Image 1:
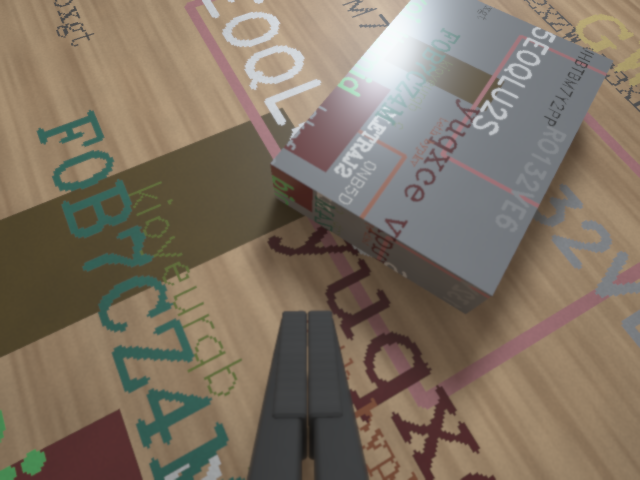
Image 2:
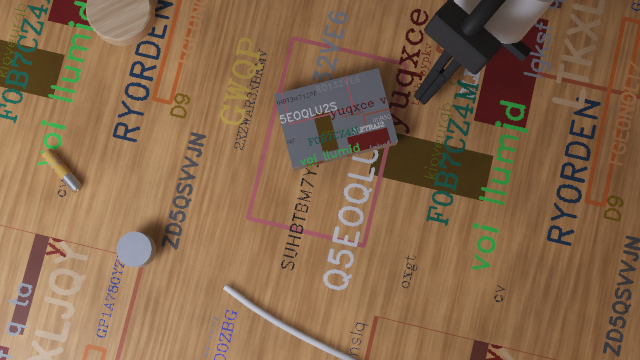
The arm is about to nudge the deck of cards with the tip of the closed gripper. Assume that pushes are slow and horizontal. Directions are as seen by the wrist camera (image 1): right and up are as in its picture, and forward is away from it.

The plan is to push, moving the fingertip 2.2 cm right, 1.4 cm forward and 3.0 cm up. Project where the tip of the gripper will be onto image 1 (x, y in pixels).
(385, 215)

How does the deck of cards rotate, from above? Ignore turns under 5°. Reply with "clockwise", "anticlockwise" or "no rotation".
no rotation

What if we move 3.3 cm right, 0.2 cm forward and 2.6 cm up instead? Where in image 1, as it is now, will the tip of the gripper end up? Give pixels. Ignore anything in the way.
(433, 226)

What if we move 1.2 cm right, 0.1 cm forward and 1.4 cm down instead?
(355, 381)

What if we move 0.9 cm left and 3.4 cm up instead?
(273, 195)
